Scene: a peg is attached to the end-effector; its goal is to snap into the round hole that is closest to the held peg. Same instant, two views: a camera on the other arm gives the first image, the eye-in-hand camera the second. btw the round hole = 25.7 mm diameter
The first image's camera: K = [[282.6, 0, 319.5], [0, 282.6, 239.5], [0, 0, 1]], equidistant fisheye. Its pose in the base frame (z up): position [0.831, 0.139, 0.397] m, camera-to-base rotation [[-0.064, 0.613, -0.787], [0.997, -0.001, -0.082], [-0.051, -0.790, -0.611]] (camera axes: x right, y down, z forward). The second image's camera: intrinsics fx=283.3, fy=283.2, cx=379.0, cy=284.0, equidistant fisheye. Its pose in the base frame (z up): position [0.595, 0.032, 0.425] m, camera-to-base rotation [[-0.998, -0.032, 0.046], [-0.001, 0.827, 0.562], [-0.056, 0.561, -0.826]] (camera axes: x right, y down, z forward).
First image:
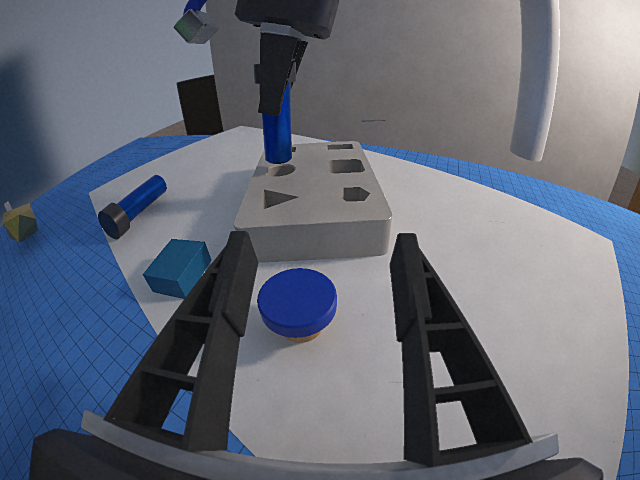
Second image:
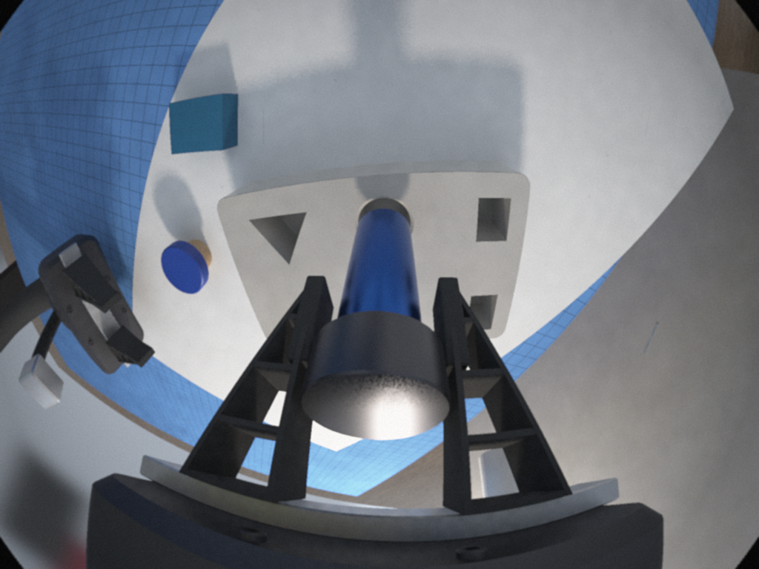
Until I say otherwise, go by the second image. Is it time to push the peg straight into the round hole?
No. Swing the peg's tail end 3.4° to the near side, pivoting on its tip. Then guide it straight in.
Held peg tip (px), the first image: (278, 159)
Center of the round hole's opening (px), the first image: (280, 169)
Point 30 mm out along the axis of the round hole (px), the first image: (276, 138)
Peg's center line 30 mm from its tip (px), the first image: (277, 127)
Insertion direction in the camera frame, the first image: [0.05, 0.79, 0.61]
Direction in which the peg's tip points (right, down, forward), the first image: [-0.01, 0.80, 0.60]
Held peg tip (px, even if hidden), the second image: (383, 231)
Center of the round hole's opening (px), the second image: (384, 224)
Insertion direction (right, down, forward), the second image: [0.06, -0.56, 0.83]
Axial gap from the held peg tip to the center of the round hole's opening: 9.7 mm
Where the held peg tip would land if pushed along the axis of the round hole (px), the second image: (384, 223)
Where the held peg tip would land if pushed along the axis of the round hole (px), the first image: (279, 169)
